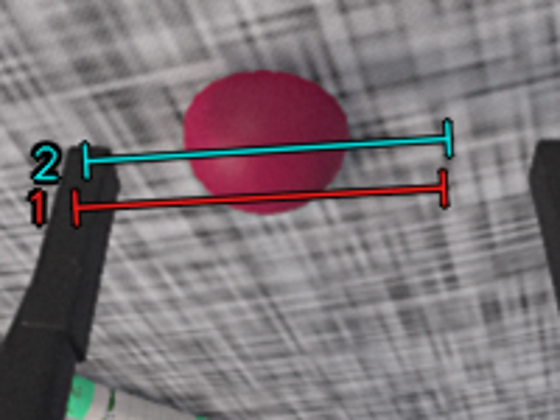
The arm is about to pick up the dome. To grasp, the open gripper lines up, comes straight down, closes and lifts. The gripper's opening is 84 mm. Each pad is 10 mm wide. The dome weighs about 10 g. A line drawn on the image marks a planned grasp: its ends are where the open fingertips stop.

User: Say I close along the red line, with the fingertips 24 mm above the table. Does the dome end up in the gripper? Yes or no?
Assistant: No
